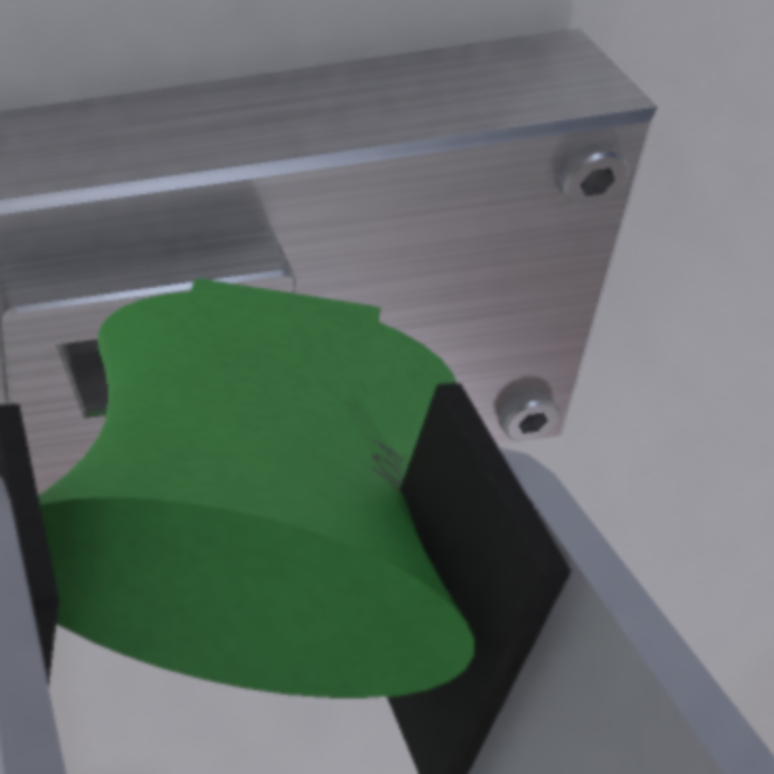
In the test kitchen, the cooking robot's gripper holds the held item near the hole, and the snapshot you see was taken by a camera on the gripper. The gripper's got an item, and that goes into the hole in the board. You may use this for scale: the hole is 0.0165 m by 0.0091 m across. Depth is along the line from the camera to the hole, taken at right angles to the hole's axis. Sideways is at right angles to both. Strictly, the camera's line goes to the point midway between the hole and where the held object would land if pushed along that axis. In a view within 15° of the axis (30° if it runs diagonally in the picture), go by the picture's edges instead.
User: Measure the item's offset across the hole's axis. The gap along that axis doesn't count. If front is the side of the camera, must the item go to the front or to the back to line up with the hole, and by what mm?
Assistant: To the back, 10.4 mm.
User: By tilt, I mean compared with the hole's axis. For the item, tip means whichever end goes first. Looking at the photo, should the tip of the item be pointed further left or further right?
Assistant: It should be pointed further left.
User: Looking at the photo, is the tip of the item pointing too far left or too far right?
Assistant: It's pointing too far right.
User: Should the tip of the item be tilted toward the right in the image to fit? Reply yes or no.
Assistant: no
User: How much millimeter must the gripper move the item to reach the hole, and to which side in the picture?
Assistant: 11.6 mm to the left
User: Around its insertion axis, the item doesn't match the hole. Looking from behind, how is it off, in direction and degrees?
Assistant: Clockwise by 7.1°
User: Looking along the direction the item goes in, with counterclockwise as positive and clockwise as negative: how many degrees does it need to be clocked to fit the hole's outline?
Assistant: 7.1°
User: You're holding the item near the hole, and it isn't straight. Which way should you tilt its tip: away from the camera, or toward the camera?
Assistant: toward
